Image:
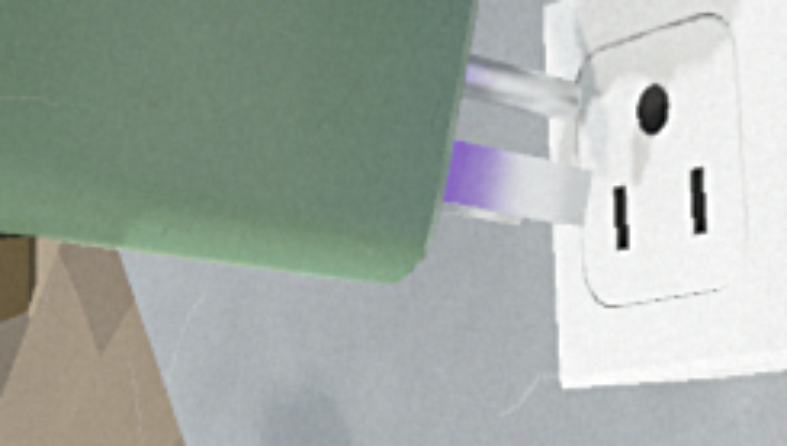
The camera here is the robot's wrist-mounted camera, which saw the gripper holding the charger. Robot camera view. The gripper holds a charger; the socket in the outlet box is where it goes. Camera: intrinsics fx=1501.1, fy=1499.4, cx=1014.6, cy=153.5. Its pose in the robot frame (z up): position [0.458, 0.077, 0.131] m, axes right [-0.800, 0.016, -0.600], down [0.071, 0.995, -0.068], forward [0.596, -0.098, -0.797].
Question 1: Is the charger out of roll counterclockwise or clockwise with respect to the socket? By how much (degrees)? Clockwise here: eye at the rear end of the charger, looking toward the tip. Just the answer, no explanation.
10° clockwise
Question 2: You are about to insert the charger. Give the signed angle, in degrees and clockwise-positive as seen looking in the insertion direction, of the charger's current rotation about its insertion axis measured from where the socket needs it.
+10°
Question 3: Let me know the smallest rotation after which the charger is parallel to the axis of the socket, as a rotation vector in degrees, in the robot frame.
[-8, -4, 0]
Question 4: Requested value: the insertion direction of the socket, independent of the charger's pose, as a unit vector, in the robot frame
[0.00, 0.00, -1.00]
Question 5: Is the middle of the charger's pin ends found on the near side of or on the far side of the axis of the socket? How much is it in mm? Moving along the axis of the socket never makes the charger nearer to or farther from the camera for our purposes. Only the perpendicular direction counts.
12 mm to the far side
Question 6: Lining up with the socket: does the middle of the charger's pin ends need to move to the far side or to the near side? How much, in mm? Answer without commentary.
12 mm to the near side
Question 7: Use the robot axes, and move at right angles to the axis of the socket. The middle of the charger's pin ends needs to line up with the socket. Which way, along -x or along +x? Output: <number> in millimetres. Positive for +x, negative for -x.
-12
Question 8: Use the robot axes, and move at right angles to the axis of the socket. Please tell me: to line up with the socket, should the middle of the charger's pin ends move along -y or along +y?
+y
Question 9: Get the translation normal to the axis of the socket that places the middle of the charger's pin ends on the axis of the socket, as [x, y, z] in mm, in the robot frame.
[-11.8, 1.6, 0.0]
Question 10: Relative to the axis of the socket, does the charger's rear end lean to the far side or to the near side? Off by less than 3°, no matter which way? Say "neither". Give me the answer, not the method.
Far side
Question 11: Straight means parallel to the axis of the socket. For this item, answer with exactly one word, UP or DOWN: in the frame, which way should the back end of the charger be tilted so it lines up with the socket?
DOWN
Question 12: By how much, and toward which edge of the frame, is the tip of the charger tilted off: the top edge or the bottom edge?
7° toward the bottom edge
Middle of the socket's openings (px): [656, 162]
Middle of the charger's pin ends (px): [563, 153]
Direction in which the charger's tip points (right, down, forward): [0.65, 0.20, 0.74]
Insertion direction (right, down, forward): [0.60, 0.07, 0.80]
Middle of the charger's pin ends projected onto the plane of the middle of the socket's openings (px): [587, 155]
